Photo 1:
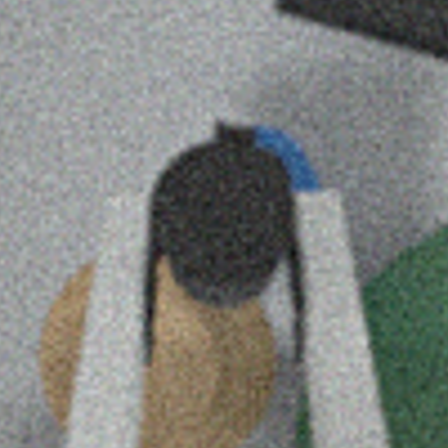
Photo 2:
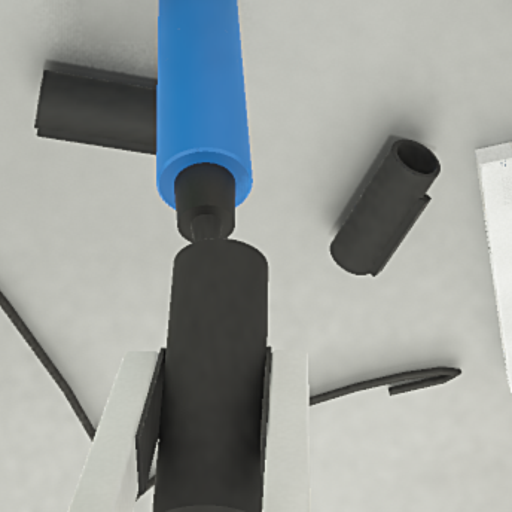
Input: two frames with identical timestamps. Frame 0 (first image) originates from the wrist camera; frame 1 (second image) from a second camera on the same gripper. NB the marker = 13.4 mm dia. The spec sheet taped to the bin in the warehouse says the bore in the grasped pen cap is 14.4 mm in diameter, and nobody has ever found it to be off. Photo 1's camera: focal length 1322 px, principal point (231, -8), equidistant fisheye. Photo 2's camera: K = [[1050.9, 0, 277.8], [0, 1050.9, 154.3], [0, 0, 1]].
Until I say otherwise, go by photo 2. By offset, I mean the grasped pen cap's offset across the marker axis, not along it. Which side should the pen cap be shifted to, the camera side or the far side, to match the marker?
The far side, 12 mm.
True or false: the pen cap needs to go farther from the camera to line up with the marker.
True
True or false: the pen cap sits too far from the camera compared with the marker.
False
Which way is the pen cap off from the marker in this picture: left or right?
right
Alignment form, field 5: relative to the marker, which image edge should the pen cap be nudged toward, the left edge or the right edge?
Left edge
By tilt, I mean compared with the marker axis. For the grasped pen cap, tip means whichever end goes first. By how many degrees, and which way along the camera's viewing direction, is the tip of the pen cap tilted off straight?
6.8° toward the camera
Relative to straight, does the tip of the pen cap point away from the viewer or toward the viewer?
toward
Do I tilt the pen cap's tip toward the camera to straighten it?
No.
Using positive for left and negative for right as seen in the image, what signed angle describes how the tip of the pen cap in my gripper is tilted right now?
-4.6°
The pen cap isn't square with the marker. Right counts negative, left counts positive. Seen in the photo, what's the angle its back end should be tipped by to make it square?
-4.6°
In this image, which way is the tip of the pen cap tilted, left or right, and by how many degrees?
Right, 4.6 degrees
